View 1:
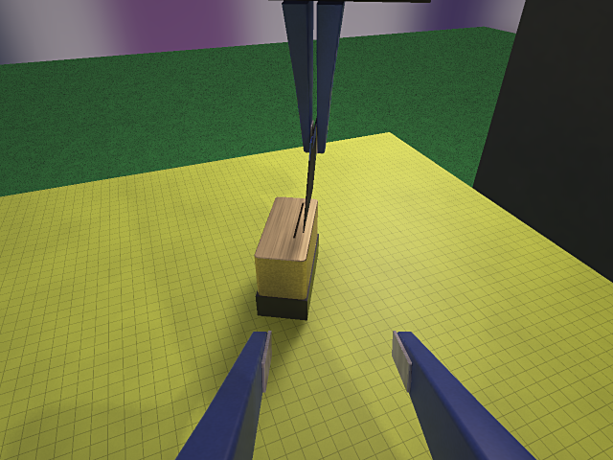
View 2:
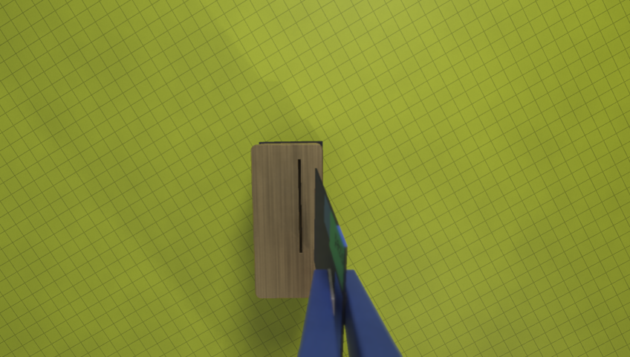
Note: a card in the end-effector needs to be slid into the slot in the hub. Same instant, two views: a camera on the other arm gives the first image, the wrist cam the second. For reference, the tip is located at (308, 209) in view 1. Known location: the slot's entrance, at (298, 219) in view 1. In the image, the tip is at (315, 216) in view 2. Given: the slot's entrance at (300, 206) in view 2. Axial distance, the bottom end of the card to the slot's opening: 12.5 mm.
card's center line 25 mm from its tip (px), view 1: (310, 187)
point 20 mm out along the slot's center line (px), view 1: (298, 199)
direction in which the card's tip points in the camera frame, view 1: [-0.06, 0.68, 0.73]
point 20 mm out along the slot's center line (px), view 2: (298, 214)
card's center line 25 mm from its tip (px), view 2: (320, 236)
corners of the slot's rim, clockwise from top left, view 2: (297, 160), (300, 160), (302, 251), (299, 251)
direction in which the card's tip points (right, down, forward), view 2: [-0.09, -0.29, 0.95]
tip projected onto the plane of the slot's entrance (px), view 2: (315, 211)
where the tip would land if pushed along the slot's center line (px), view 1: (308, 221)
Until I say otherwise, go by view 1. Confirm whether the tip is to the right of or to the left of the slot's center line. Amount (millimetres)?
8.1 mm right
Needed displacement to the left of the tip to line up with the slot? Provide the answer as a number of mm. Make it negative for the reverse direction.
8.1
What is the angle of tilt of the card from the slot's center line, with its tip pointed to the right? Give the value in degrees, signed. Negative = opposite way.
-3
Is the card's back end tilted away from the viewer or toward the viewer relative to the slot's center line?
toward
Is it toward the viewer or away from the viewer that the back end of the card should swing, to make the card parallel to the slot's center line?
away
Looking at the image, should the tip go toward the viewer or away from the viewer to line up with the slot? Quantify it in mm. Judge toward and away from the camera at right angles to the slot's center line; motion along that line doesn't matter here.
4.0 mm away
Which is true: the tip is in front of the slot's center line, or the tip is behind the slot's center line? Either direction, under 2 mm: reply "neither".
in front
